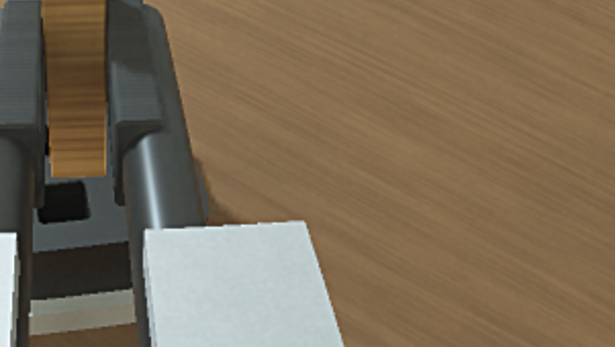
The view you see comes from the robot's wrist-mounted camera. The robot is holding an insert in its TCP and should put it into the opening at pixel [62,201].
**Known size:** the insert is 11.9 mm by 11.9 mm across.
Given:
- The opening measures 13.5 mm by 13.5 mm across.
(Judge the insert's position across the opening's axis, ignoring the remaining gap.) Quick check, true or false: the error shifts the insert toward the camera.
True
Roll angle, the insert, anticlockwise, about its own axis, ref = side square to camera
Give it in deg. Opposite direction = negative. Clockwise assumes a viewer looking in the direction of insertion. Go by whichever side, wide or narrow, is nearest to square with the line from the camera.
0
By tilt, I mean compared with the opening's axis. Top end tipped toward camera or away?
away
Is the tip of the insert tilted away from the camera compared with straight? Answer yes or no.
no
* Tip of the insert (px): [78, 162]
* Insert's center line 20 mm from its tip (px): [76, 89]
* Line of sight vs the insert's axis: 49°
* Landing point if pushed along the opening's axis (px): [80, 244]
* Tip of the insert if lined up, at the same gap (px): [58, 118]
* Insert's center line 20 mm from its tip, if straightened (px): [76, 94]
